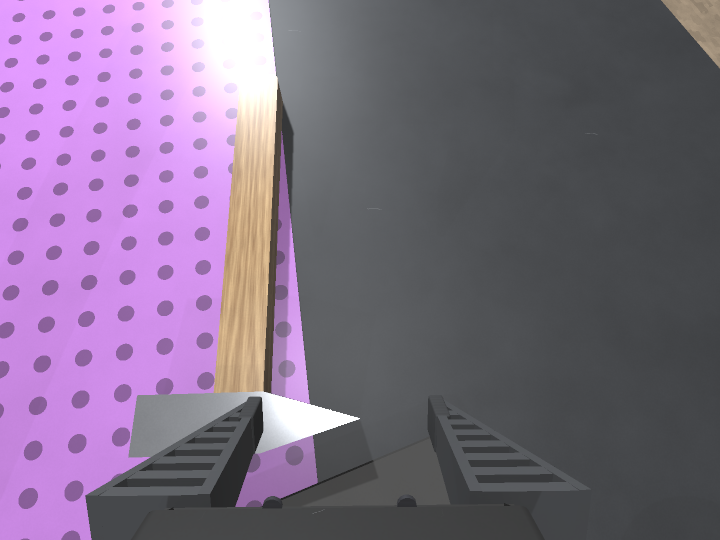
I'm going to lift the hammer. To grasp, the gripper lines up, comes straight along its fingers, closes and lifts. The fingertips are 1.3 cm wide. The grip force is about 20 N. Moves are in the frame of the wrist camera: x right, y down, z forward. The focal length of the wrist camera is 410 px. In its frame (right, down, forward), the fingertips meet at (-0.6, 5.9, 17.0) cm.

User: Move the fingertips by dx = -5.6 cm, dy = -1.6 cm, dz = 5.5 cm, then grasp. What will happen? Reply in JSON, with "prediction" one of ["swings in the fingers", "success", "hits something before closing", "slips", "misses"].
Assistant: {"prediction": "success"}

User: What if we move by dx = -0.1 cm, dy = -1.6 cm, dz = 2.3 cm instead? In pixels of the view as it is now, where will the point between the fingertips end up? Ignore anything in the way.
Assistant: (344, 361)
